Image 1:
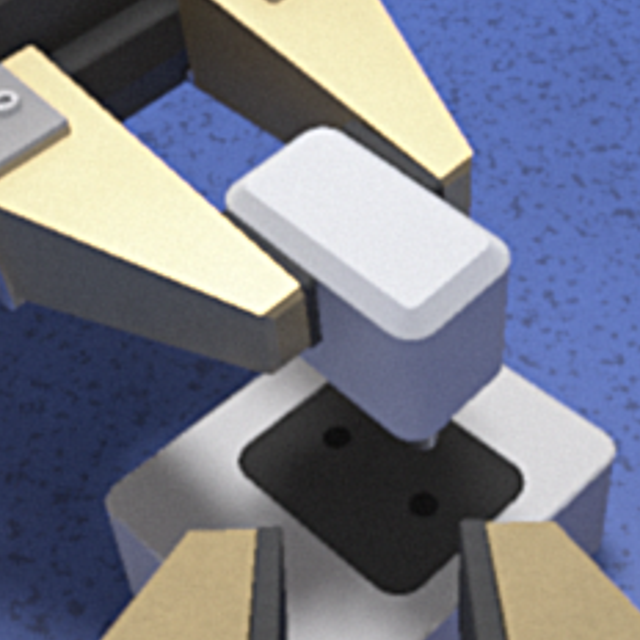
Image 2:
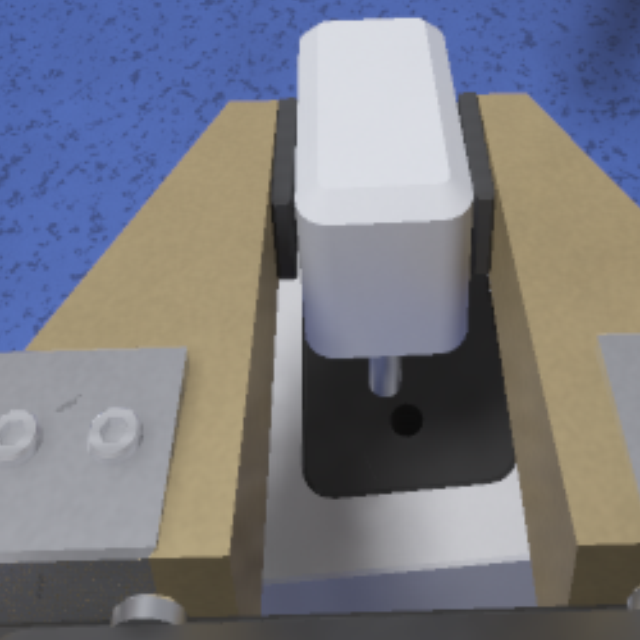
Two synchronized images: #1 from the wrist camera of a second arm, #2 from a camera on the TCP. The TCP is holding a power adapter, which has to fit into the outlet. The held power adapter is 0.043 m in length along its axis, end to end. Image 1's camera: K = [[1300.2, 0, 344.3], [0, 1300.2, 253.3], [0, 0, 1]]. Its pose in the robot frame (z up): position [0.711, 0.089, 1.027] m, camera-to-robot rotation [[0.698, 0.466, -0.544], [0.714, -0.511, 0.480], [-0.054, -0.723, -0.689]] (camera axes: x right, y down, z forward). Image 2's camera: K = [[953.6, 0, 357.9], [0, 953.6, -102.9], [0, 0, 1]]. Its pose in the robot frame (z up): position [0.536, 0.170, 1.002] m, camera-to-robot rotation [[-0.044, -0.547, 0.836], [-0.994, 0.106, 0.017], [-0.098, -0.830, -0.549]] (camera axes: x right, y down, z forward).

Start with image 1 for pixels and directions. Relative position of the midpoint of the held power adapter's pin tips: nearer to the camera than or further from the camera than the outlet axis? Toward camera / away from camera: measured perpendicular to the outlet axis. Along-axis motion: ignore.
further
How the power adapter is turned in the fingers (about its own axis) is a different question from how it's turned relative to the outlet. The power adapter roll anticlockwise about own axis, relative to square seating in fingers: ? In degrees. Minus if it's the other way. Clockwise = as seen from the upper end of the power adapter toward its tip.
1
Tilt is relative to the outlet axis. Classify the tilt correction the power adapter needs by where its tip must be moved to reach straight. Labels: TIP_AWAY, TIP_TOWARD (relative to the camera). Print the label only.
TIP_TOWARD
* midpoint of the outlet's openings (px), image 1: [379, 470]
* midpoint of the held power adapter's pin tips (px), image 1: [376, 402]
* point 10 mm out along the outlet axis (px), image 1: [376, 429]
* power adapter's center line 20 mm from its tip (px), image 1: [370, 322]
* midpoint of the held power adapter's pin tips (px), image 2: [381, 323]
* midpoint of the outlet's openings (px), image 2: [401, 358]
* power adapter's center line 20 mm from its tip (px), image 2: [379, 225]
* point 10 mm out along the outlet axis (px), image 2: [396, 320]
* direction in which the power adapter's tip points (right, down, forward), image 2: [0.02, 0.87, 0.48]
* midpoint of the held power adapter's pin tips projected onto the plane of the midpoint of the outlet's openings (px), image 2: [388, 372]
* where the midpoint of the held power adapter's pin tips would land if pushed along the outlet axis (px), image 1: [379, 454]
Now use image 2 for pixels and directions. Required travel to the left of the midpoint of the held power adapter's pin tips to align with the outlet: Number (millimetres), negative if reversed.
-2.3
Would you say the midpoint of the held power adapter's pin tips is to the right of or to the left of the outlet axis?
left
